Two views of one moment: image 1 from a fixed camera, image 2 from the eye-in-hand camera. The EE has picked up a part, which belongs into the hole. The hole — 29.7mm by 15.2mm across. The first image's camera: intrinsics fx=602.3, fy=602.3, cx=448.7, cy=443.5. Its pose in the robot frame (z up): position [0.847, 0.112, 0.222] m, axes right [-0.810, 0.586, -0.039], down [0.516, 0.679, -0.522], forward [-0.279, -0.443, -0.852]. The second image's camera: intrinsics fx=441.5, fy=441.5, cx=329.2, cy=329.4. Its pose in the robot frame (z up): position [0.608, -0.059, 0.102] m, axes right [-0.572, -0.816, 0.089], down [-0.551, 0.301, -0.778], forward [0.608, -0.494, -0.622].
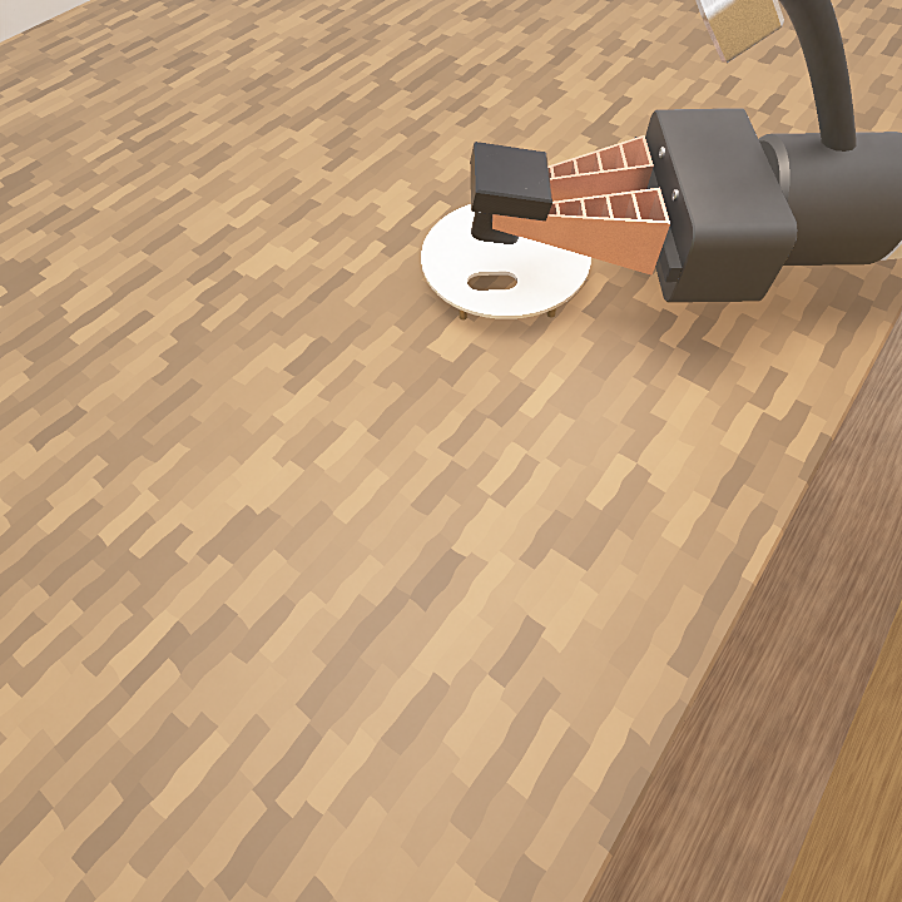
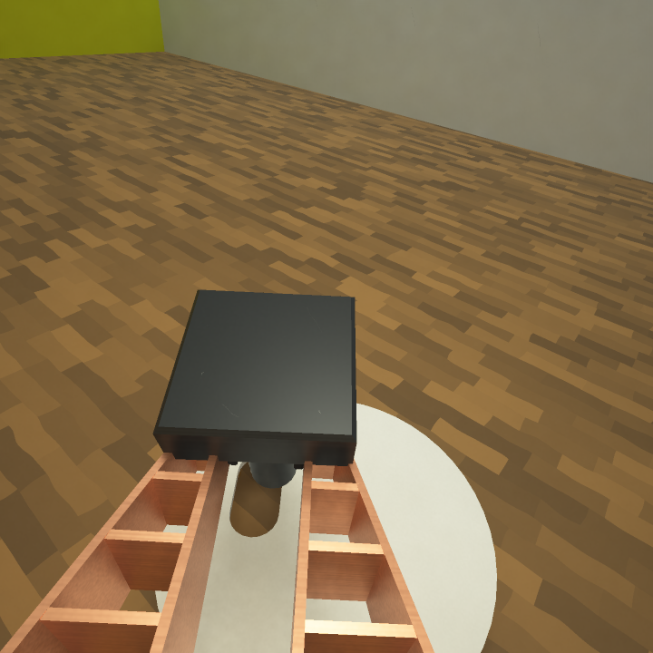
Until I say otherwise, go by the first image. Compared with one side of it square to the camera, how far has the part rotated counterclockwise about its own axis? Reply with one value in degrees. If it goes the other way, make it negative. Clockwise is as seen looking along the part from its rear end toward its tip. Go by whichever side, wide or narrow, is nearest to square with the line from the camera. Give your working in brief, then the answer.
Across its tip, its midline runs from (470, 231) to (518, 237)
Square to the camera, that would run from (471, 227) to (517, 241)
So it's rolled about 13° counterclockwise
So: 13

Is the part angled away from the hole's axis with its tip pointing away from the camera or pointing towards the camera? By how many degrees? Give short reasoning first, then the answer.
Tip at (494, 234)
30 mm back along its center line: (507, 188)
If it were straight, that would be at (496, 186)
The difference has a component of 1.2 px towards the camera
At about 1.24 px/mm, that's 1.2 / 1.24 = 1.0 mm
Its rear end leans asin(1.0 / 30) = 2° that way, so its tip points away from the camera
So: Away, 2 deg

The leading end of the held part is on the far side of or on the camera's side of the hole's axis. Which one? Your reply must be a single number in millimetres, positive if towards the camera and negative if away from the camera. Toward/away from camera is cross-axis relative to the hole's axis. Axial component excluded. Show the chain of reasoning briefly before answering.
The first image: tip at (494, 234), hole at (492, 280)
The second image: tip at (276, 440), hole at (257, 491)
Let g be the gap along the axis, d the offset away from the first image's camera, and s the offset to the right in the first image
s ≈ 0.5 mm
In the first image it looks 24.5 mm out along the axis: 0.73 g + 0.69 d = 24.5
In the second image it looks 5.6 mm across the axis (right is positive): 0.98 d - 0.22 s = 5.6
Solving: g = 28.1 mm, d = 5.8 mm
So: -5.8

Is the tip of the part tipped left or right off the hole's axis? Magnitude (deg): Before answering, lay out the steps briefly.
Tip at (494, 234)
30 mm back along its center line: (507, 188)
If it were straight, that would be at (496, 186)
The difference has a component of 11.8 px right
At about 1.98 px/mm, that's 11.8 / 1.98 = 6.0 mm
Its rear end leans asin(6.0 / 30) = 12° that way, so its tip points left
So: Left, 12 deg

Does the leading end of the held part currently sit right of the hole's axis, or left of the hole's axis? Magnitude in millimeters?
Right, 0.5 mm

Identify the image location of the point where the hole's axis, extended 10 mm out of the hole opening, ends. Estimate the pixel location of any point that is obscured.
(492, 267)

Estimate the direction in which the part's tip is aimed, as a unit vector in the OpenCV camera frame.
[-0.16, 0.48, 0.86]

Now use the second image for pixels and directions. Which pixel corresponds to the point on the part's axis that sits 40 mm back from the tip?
(267, 355)

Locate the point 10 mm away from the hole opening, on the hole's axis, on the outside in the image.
(257, 473)

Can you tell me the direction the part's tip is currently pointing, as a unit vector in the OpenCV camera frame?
[-0.04, 0.64, 0.76]

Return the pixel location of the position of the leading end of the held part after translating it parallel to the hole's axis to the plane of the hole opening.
(275, 495)

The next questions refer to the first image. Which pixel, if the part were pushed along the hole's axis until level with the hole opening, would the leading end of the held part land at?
(493, 273)
